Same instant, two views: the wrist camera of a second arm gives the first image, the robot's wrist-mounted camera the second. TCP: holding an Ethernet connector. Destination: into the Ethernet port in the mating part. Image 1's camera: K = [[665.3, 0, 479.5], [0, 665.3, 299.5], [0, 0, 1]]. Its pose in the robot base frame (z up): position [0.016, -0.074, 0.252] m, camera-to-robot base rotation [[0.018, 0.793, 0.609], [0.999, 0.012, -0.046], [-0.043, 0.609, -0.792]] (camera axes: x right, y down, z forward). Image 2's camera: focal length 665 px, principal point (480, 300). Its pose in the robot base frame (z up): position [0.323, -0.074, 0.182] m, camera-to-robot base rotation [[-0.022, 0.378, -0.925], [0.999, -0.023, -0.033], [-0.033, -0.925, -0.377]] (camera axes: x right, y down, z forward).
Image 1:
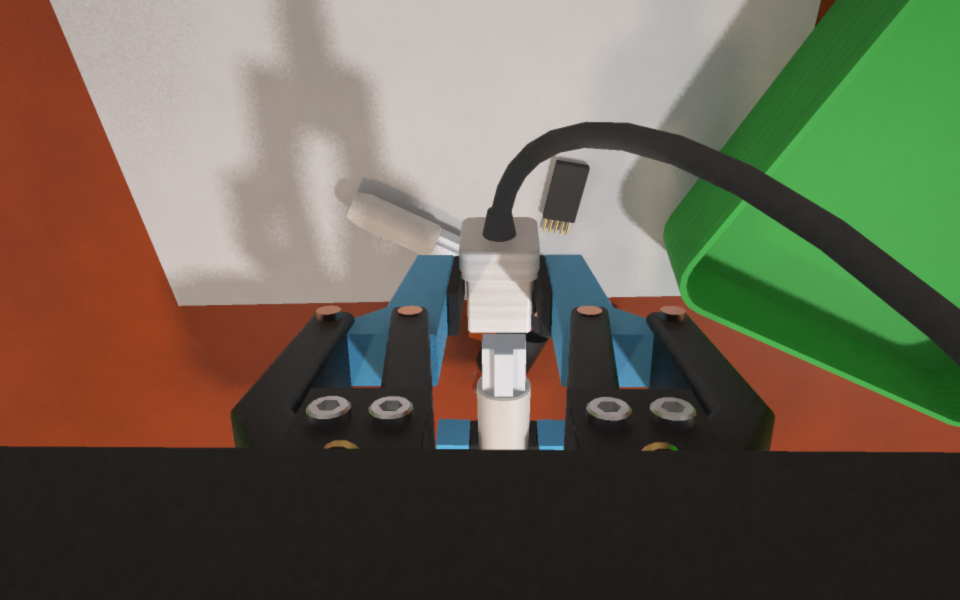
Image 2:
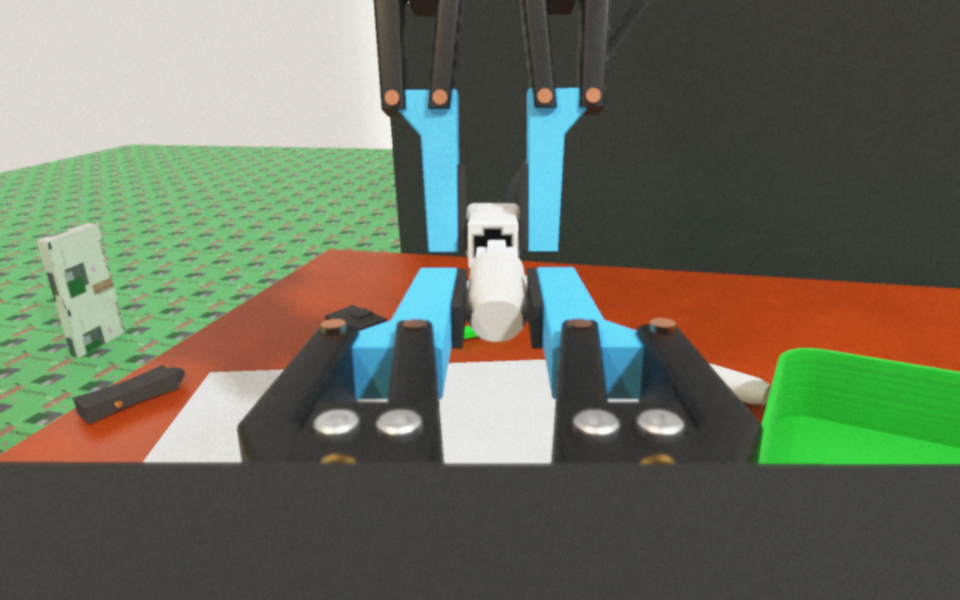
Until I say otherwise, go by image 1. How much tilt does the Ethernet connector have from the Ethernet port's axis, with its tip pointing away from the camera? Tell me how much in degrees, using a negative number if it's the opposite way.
0
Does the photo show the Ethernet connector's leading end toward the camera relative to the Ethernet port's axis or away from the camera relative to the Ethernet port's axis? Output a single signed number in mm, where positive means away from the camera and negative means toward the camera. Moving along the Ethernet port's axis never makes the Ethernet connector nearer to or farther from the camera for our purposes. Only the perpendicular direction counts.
1.3
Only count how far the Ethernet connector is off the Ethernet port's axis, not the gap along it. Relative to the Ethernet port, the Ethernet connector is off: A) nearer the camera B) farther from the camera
B
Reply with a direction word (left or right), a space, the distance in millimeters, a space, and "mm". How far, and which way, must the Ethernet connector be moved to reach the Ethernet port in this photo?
left 1.2 mm
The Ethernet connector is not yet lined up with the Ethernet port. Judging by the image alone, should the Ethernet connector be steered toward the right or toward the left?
Toward the left
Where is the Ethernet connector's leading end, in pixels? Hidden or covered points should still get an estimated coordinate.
(503, 341)
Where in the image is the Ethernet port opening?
(499, 316)
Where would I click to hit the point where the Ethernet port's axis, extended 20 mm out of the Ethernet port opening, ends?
(499, 375)
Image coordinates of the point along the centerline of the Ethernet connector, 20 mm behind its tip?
(503, 396)
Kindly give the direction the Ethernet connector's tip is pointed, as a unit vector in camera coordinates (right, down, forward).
[-0.02, -0.83, -0.56]
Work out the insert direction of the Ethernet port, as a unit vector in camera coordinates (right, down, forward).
[-0.02, -0.83, -0.56]
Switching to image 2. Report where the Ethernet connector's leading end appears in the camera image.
(496, 257)
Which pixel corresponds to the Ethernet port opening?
(492, 246)
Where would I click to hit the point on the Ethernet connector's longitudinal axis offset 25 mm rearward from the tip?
(496, 282)
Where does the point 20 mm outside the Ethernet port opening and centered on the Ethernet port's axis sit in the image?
(492, 263)
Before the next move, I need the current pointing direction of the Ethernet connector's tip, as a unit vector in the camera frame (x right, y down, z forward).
[0.02, -0.33, 0.95]
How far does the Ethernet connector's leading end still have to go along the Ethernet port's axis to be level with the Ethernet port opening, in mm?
9.1 mm
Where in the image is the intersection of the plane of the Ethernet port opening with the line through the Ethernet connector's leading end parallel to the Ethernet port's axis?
(496, 250)
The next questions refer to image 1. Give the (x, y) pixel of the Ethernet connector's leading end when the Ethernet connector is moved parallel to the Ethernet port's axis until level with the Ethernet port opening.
(504, 313)
